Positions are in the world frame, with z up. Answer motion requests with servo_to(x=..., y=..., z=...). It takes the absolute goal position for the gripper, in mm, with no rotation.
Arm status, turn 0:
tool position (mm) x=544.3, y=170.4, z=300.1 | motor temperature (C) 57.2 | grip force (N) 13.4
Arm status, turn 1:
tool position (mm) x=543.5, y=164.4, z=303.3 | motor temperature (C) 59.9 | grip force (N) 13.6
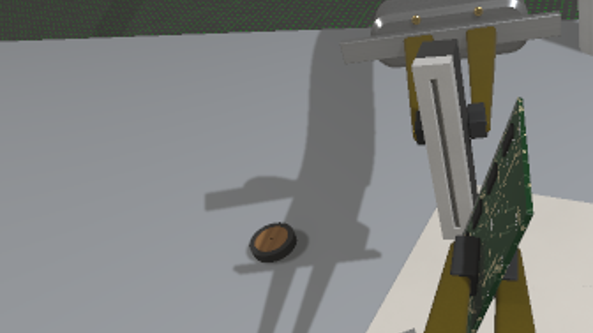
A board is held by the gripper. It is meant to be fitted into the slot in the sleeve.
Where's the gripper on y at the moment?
164.4
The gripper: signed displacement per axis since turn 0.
x=-0.8, y=-6.0, z=3.2
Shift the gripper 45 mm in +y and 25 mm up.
servo_to(x=543.5, y=209.4, z=328.3)
